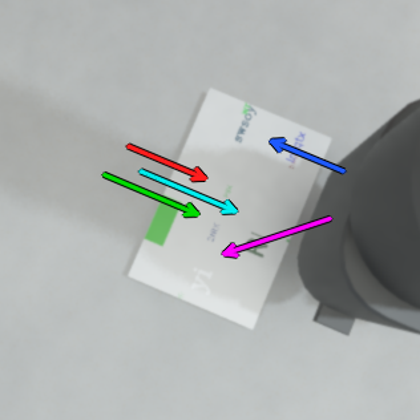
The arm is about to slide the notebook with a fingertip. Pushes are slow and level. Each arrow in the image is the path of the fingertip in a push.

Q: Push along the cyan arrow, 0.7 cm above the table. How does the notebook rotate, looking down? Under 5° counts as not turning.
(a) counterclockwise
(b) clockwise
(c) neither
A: c
